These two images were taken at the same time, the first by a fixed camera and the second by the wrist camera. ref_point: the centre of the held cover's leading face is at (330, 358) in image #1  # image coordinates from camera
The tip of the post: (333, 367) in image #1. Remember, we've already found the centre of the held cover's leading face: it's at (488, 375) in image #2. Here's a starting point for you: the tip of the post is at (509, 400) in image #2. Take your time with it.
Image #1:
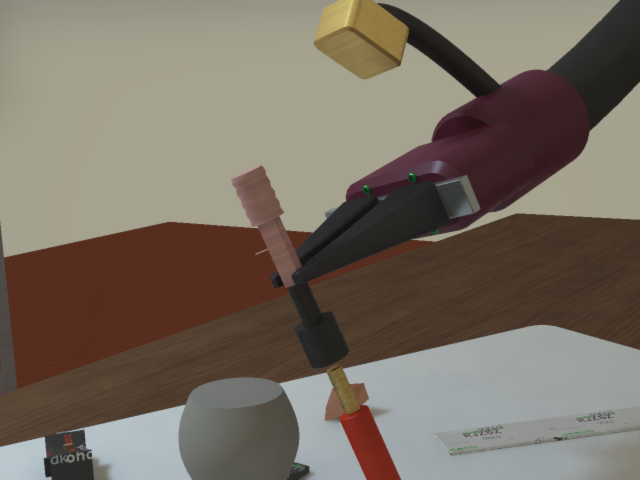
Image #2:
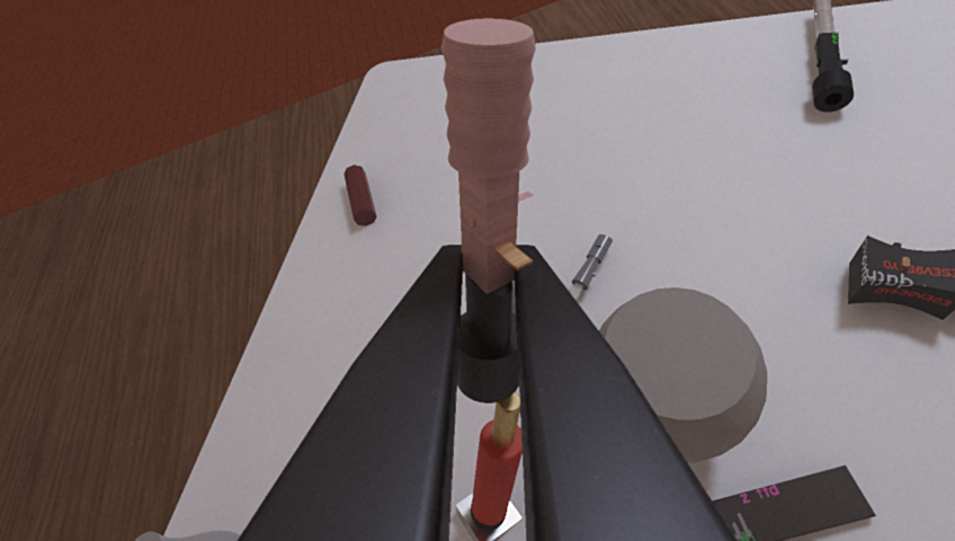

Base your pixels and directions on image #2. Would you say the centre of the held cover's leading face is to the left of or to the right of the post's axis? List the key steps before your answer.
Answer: Leading end at (488, 375), post at (509, 400)
Gap along the axis ≈ 6.1 mm
Pushed straight on, it lands at (486, 387)
Its miss has a component of 24.2 px left
Scale that way ≈ 3.33 px/mm
Offset = 24.2 / 3.33 = 7.3 mm
=> left

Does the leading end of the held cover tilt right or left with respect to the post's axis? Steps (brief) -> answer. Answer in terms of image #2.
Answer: Leading end at (488, 375)
50 mm back along its center line: (488, 241)
If it were straight, that would be at (504, 248)
The difference has a component of 16.9 px left
At about 4.42 px/mm, that's 16.9 / 4.42 = 3.8 mm
Its rear end leans asin(3.8 / 50) = 4° that way, so its leading end points right
=> right

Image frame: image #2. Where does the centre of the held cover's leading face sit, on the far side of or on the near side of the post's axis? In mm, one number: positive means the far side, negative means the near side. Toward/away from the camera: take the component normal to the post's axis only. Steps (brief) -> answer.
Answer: Image #2: leading end at (488, 375), post at (509, 400)
Image #1: leading end at (330, 358), post at (333, 367)
Let g be the gap along the axis, d the offset away from image #2's camera, and s the offset to the right in image #2
s ≈ -7.3 mm
In image #2 it looks 5.7 mm out along the axis: 0.53 g + 0.85 d + 0.04 s = 5.7
In image #1 it looks 4.4 mm out along the axis: 0.98 g - 0.1 d + 0.18 s = 4.4
Solving: g = 6.2 mm, d = 3.2 mm
=> 3.2

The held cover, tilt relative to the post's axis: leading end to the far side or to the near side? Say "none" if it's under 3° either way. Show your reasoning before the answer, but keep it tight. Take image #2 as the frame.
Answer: Leading end at (488, 375)
50 mm back along its center line: (488, 241)
If it were straight, that would be at (504, 248)
The difference has a component of 5.9 px to the far side
At about 2.91 px/mm, that's 5.9 / 2.91 = 2.0 mm
Its rear end leans asin(2.0 / 50) = 2° that way, so its leading end points to the near side
=> none

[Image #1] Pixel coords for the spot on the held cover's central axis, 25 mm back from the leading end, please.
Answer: (308, 310)

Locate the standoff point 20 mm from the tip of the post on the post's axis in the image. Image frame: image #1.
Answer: (316, 329)

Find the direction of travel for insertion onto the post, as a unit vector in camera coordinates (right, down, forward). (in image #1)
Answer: [0.41, 0.91, 0.08]

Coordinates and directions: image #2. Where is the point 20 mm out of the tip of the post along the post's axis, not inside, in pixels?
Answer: (516, 360)

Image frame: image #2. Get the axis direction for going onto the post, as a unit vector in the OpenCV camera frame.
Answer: [-0.07, 0.71, 0.70]

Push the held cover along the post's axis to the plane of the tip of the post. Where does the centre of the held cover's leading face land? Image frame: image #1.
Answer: (335, 370)
